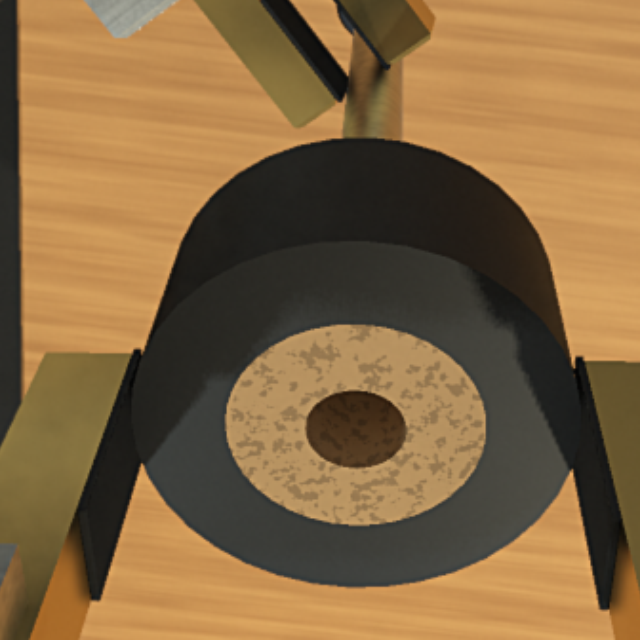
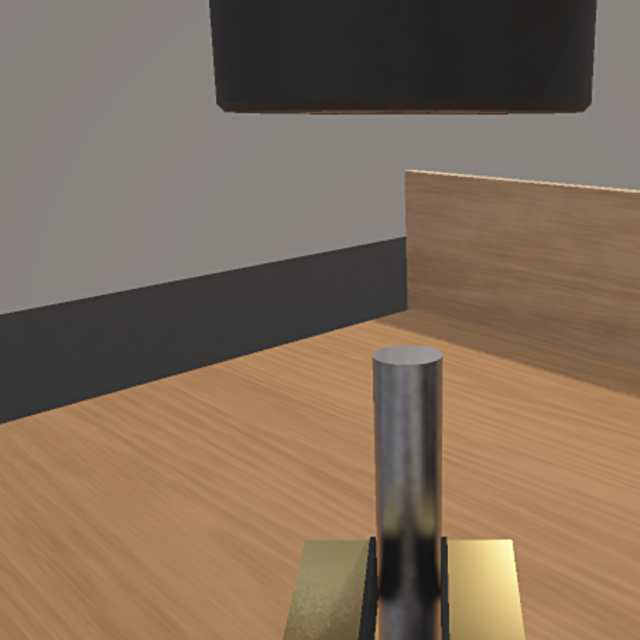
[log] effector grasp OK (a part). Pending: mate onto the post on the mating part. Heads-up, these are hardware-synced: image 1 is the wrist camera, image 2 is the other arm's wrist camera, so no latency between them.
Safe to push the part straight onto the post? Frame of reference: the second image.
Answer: Yes. It's lined up and straight, so push it straight on.
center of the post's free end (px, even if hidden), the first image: (370, 173)
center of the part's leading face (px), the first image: (363, 301)
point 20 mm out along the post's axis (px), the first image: (365, 261)
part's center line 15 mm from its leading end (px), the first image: (357, 399)
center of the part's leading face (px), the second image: (405, 112)
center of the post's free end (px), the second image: (407, 354)
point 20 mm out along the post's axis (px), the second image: (405, 182)
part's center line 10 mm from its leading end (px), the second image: (404, 13)
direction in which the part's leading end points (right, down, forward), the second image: [0.00, 0.96, 0.28]
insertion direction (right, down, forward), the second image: [0.00, 0.96, 0.28]
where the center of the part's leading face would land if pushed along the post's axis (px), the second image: (407, 354)
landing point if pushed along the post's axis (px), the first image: (370, 173)
